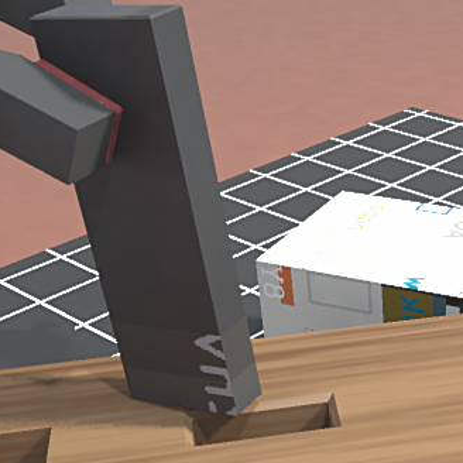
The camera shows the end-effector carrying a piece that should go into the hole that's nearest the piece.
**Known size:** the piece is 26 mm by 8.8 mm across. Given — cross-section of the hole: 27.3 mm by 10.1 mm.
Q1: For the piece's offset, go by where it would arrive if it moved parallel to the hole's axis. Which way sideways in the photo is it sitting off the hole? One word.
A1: left
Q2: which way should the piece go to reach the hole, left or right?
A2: right
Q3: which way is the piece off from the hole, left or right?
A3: left
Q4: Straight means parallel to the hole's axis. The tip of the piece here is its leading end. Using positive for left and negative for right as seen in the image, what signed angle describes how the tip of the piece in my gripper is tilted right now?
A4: -4°
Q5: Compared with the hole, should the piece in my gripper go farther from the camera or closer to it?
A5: It should go closer to the camera.
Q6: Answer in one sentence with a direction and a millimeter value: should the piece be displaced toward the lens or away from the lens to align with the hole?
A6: It should be displaced 9 mm toward the lens.
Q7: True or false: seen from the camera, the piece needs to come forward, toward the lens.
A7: True
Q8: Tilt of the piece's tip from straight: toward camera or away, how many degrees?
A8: Toward, 3°
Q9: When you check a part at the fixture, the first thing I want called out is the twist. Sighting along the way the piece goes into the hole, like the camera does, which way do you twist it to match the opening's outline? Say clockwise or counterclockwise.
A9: counterclockwise
